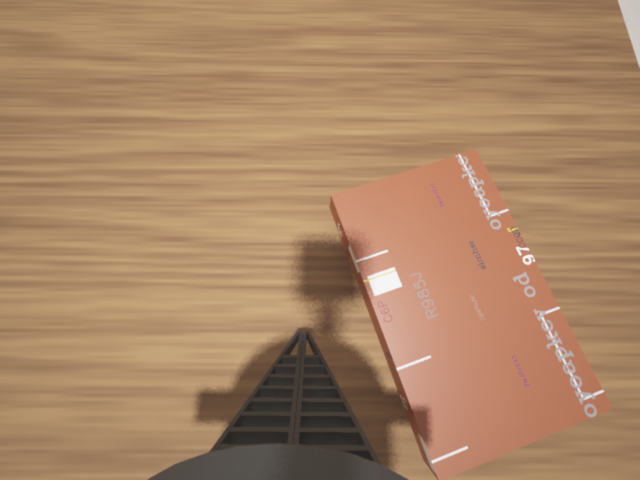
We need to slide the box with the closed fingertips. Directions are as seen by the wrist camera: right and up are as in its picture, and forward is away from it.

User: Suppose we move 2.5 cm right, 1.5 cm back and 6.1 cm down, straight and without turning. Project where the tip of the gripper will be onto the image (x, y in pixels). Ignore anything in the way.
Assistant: (353, 471)

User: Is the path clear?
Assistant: Yes
